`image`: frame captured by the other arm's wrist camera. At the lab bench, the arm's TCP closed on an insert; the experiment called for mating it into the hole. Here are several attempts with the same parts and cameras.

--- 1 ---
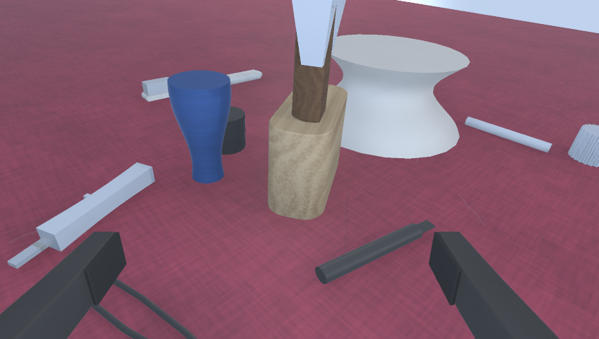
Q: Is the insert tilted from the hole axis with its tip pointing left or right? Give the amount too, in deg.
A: 0.0°
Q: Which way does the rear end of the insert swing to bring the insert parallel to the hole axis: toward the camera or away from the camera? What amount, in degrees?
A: 0.0°
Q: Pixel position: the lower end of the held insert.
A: [311, 114]
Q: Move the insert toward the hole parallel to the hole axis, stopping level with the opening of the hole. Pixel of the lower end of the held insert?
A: [311, 114]
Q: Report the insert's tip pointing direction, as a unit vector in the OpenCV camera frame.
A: [-0.06, 0.84, 0.53]

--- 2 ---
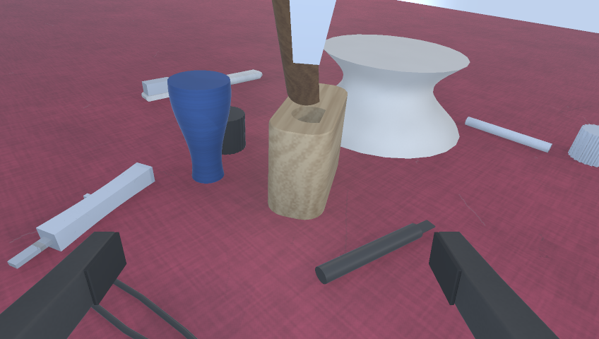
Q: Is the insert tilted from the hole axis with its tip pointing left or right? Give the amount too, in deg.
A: Right, 5.5°
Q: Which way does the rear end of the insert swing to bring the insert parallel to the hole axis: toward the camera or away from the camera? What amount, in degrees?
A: Away, 31.6°
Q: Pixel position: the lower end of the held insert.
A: [307, 89]
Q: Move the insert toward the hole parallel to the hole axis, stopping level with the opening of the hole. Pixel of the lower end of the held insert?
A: [305, 114]
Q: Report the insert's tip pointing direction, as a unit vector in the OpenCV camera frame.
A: [0.07, 0.44, 0.89]

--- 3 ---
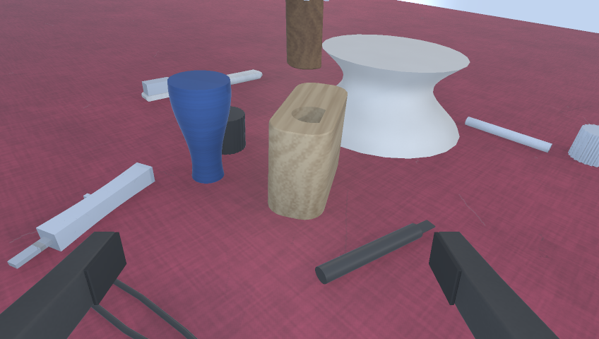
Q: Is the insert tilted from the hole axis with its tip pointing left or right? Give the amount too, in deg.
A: Right, 3.1°
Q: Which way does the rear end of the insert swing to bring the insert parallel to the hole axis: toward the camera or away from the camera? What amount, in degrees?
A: Away, 3.7°
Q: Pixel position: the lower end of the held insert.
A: [307, 62]
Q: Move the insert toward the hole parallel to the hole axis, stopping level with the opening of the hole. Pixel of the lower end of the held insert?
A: [304, 109]
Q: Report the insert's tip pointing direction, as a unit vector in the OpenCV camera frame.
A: [0.00, 0.81, 0.59]

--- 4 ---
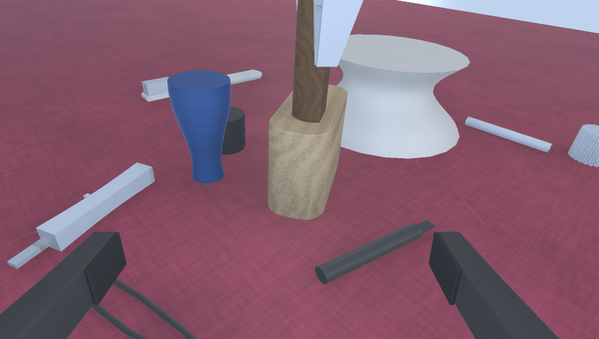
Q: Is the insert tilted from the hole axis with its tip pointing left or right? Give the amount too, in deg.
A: Left, 0.1°
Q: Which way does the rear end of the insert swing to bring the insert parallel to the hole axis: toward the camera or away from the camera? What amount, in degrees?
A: Away, 0.1°
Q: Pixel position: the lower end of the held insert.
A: [311, 114]
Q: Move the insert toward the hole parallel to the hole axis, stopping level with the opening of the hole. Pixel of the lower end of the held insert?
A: [311, 114]
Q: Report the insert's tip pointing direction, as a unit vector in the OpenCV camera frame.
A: [-0.06, 0.84, 0.54]

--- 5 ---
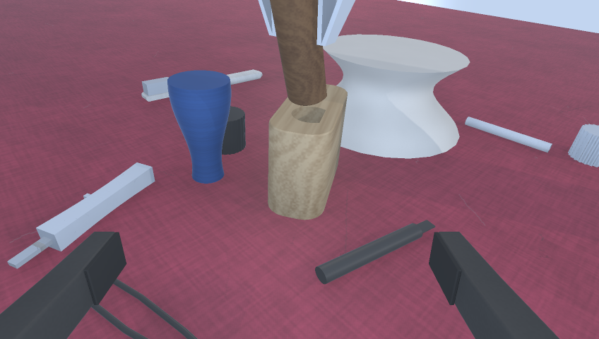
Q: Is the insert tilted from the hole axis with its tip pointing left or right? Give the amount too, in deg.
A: Right, 9.6°
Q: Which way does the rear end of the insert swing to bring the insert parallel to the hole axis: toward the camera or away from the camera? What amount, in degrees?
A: Away, 16.4°
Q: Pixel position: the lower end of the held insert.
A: [308, 93]
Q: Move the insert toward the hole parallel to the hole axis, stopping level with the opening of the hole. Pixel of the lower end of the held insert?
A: [306, 114]
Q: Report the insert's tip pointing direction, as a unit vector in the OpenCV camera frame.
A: [0.13, 0.66, 0.74]

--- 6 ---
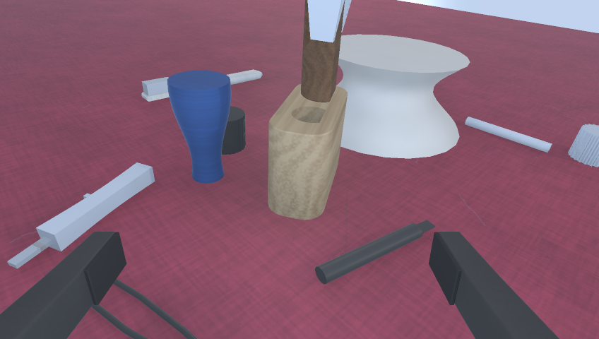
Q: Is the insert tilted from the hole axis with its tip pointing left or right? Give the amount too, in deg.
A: Right, 0.7°
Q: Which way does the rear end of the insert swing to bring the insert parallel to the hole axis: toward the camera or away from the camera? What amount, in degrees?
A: Away, 1.8°
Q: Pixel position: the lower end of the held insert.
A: [321, 94]
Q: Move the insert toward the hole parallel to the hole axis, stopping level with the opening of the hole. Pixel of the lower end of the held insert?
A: [319, 115]
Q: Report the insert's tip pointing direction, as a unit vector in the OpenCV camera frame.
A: [-0.04, 0.83, 0.56]

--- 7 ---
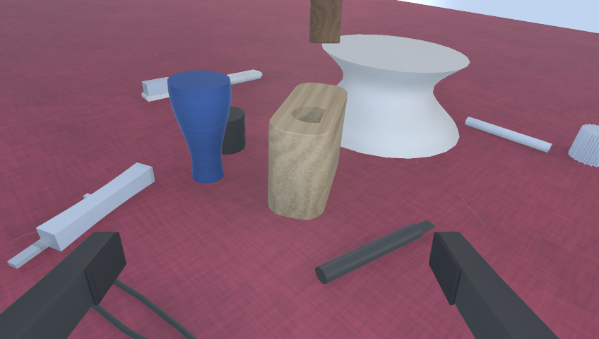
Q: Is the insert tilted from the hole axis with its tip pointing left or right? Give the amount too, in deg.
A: Right, 3.0°
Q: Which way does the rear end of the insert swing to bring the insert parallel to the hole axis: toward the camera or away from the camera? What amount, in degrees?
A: Toward, 11.3°
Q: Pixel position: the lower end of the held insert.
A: [328, 42]
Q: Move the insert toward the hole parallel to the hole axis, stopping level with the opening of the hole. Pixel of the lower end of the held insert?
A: [323, 95]
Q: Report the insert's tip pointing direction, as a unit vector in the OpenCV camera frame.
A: [-0.02, 0.93, 0.36]

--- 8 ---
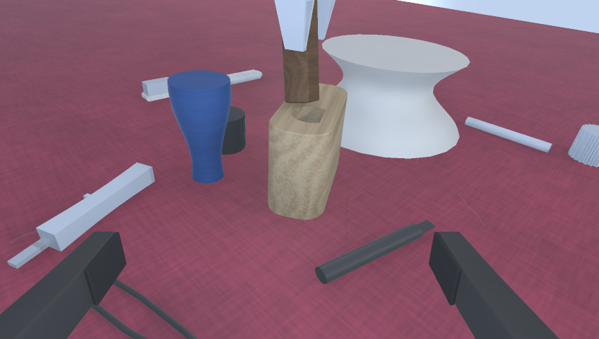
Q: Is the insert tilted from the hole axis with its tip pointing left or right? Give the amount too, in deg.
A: Right, 6.1°
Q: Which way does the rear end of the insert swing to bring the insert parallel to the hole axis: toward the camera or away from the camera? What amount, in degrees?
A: Toward, 17.2°
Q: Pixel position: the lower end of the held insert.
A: [304, 101]
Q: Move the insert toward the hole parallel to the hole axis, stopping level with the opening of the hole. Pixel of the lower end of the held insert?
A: [303, 107]
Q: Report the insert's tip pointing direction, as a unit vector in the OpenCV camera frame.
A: [0.04, 0.97, 0.26]
